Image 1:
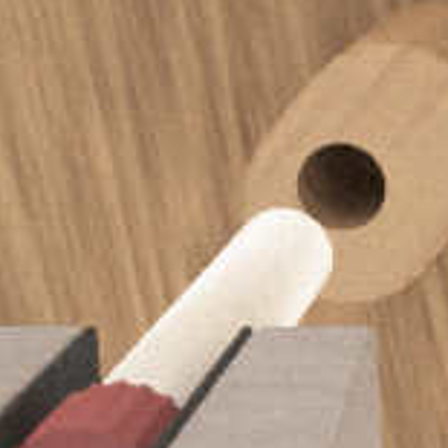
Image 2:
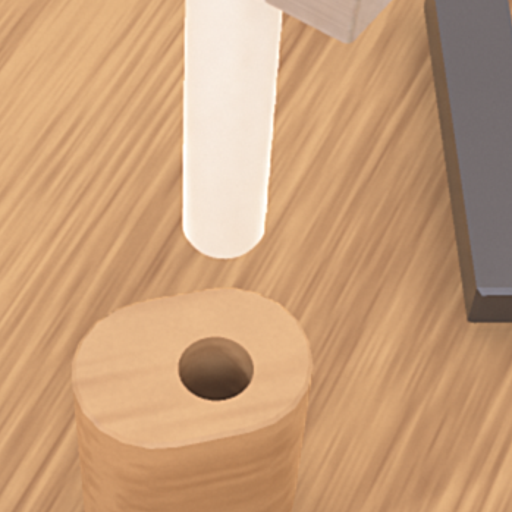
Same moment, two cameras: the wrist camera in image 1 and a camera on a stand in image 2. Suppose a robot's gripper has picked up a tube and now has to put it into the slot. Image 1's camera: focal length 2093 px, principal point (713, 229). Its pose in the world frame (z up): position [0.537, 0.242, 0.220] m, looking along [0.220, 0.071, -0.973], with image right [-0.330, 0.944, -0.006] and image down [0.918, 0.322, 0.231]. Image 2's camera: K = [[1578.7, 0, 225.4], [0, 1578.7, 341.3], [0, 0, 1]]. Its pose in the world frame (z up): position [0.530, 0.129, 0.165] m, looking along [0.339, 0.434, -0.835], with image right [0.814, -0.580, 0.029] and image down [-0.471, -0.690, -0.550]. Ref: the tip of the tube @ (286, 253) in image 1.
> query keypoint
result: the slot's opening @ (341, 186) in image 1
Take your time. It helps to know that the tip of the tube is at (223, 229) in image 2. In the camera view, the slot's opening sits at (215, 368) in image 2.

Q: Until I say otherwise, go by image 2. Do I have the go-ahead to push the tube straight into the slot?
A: Yes. It's lined up and straight, so slide it straight in.
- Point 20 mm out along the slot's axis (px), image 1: (306, 228)
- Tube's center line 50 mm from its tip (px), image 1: (154, 419)
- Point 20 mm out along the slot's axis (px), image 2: (219, 280)
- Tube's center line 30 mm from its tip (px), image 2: (232, 44)
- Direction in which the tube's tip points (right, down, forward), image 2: [-0.03, 0.56, 0.83]
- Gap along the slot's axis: 30.0 mm
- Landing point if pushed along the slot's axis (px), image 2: (217, 367)
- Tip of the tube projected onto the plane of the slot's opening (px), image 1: (340, 188)
